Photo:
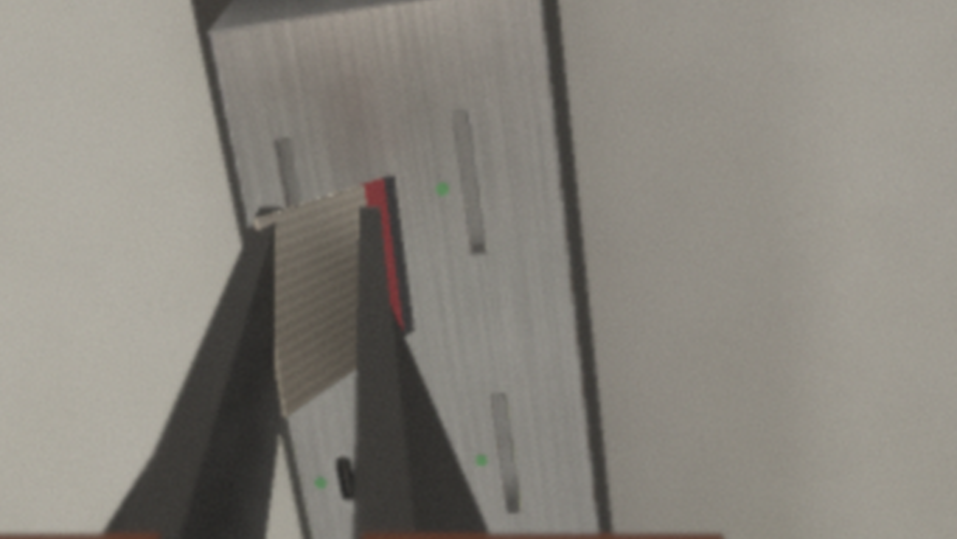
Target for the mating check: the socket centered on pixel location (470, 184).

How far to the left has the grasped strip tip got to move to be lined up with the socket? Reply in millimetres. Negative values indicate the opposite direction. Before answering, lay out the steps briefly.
Tip at (402, 253), socket at (470, 184)
Gap along the axis ≈ 21.8 mm
Pushed straight in, it lands at (397, 203)
Its miss has a component of 75.6 px to the left
Scale that way ≈ 6.8 px/mm
Offset = 75.6 / 6.8 = 11.1 mm
Final answer: -11.1

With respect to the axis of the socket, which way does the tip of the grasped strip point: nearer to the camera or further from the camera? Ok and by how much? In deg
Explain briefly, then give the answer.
Tip at (402, 253)
30 mm back along its center line: (302, 303)
If it were straight, that would be at (411, 349)
The difference has a component of 56.8 px nearer to the camera
At about 8.65 px/mm, that's 56.8 / 8.65 = 6.6 mm
Its tail end leans asin(6.6 / 30) = 13° that way, so its tip points further from the camera
Final answer: 13° further

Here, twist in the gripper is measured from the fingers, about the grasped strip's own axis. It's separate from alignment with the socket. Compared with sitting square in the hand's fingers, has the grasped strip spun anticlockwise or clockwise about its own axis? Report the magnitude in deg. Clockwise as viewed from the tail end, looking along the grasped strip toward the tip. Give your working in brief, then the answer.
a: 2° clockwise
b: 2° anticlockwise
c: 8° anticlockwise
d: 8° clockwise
Across its tip, its midline runs from (391, 175) to (411, 330)
Square in the fingers, that would run from (402, 175) to (401, 329)
So it's rolled about 8° anticlockwise
Final answer: c
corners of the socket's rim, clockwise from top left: (453, 113), (467, 111), (486, 252), (472, 254)
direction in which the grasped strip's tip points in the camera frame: [0.39, -0.18, 0.91]
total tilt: 24°
